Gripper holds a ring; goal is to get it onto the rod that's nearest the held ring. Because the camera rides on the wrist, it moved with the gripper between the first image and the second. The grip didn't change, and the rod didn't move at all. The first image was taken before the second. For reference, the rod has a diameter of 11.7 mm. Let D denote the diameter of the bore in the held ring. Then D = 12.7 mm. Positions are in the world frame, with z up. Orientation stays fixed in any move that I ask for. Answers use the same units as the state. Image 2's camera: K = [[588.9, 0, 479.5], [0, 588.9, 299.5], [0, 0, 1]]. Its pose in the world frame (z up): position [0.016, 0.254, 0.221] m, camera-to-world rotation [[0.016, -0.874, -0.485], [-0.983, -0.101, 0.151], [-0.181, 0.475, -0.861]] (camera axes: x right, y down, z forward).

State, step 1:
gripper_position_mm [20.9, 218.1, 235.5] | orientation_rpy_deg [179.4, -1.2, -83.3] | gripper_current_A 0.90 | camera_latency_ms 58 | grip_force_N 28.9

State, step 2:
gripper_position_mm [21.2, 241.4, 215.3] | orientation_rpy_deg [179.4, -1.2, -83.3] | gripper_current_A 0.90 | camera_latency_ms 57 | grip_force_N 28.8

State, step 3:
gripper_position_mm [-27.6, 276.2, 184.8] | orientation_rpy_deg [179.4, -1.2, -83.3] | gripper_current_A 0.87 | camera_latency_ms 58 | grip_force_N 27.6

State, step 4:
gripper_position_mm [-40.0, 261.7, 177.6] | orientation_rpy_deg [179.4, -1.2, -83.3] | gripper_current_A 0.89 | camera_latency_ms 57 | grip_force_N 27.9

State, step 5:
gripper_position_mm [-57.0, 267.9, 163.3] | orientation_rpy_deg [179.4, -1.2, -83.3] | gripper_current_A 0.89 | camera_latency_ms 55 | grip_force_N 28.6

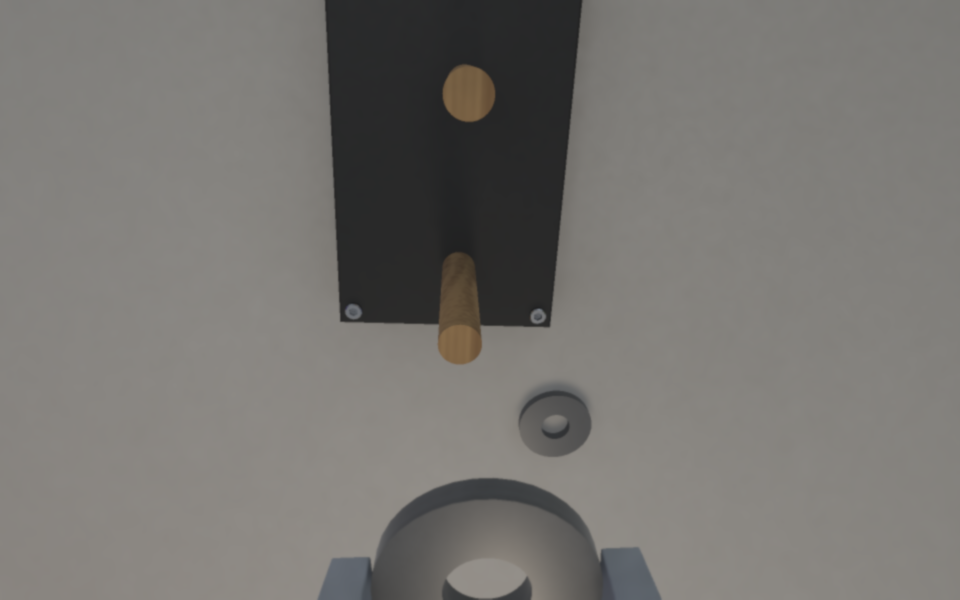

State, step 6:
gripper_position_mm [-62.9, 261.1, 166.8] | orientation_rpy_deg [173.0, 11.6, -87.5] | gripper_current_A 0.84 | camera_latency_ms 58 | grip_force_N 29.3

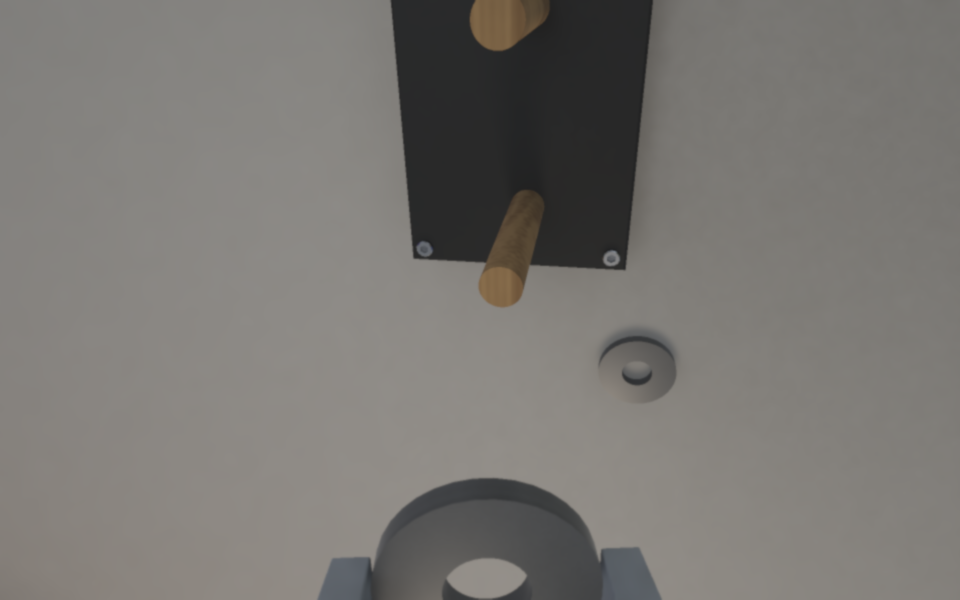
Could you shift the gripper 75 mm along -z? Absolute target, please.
[-62.9, 261.1, 91.8]

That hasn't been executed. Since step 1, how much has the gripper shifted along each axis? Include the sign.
[-83.8, 43.0, -68.7]
